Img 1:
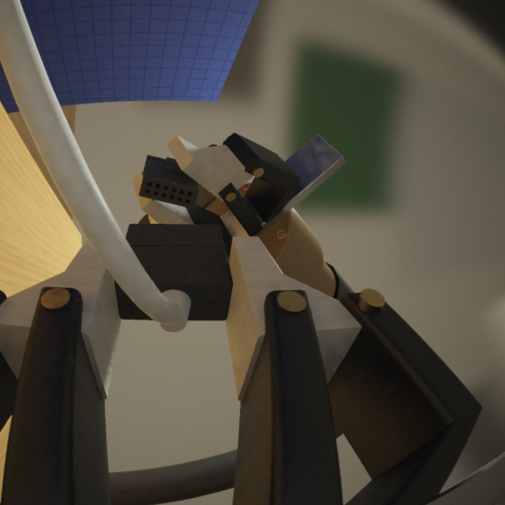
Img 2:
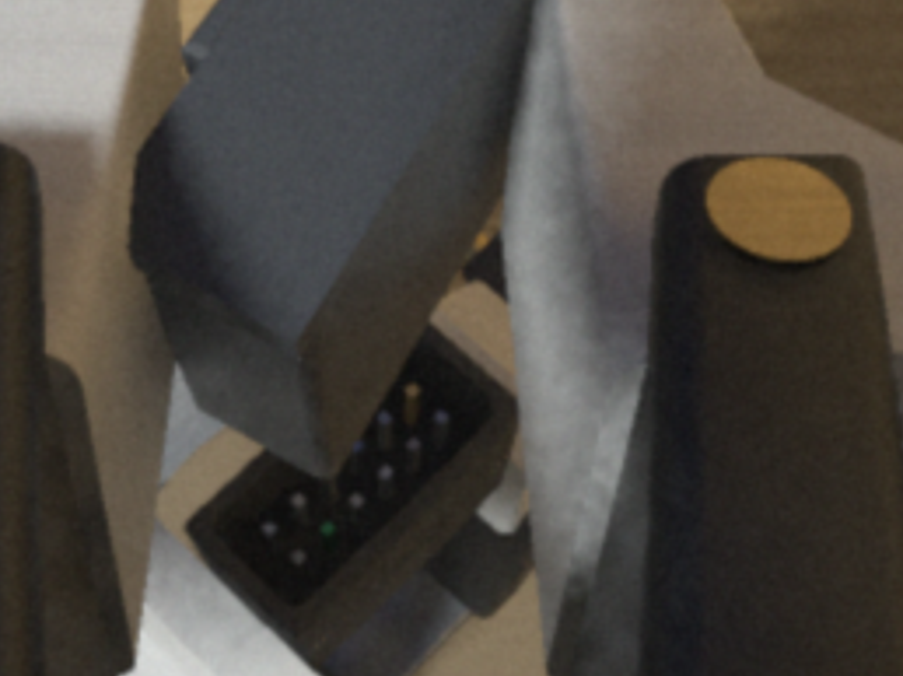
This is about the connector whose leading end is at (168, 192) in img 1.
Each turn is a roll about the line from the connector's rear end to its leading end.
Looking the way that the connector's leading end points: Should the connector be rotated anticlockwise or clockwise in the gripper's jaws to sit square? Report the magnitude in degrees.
Anticlockwise, 29°

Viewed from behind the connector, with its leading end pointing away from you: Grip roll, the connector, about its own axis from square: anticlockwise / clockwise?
Clockwise

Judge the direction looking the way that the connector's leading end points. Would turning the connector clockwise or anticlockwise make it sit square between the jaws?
Anticlockwise
